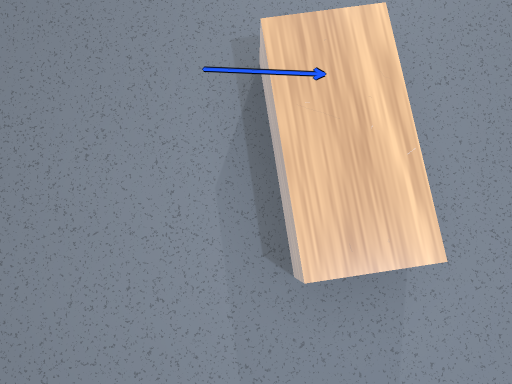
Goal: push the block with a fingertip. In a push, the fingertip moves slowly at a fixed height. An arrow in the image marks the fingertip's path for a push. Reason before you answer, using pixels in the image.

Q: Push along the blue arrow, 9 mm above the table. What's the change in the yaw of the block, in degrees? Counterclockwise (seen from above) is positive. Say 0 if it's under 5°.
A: Center of mass: (337, 145)
Path: (204, 69) to (323, 74)
Looking along the push, its line passes 44 mm left of the center of mass.
Pushing on the left turns it clockwise.
Answer: -27
